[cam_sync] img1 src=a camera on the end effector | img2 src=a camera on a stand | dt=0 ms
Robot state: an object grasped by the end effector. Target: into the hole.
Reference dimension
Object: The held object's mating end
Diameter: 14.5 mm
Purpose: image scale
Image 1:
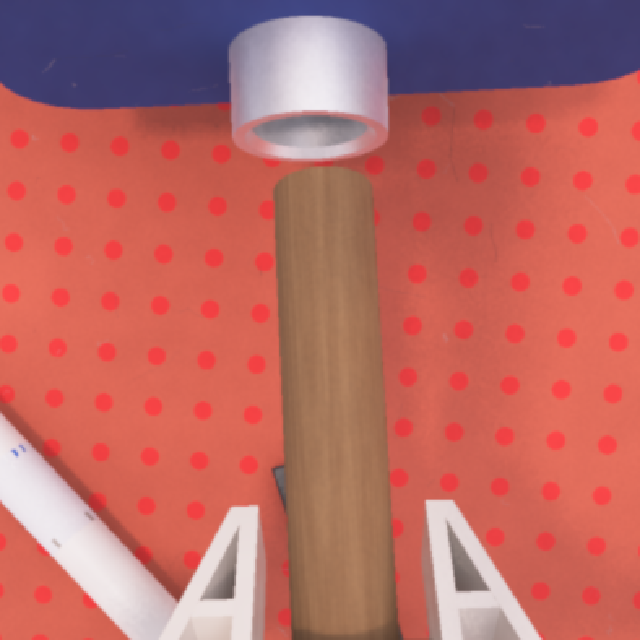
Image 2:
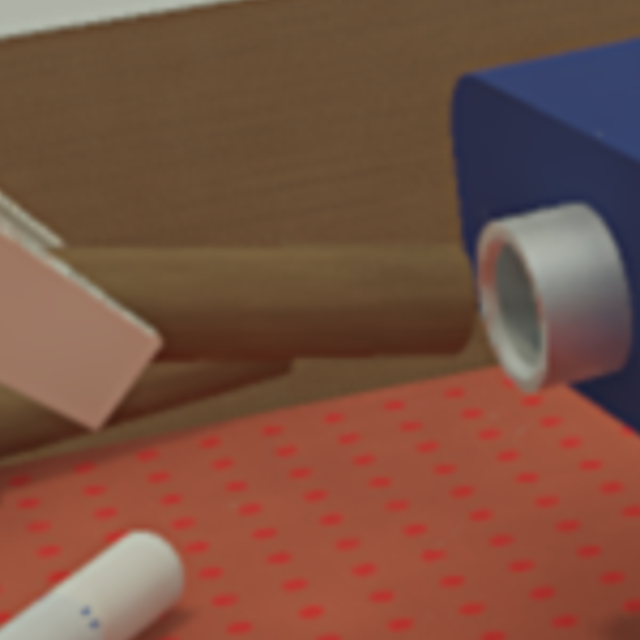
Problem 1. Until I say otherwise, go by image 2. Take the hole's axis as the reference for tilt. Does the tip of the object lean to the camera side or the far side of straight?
It leans to the far side, by 5.9°.

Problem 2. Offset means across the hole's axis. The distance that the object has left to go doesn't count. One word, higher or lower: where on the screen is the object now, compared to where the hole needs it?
higher

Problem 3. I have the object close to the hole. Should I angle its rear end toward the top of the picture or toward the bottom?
Bottom

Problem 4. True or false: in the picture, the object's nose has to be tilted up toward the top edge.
True

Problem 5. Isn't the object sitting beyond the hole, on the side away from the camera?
No

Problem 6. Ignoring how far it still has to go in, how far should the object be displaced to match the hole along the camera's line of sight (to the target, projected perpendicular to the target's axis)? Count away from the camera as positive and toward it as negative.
+2.8 mm
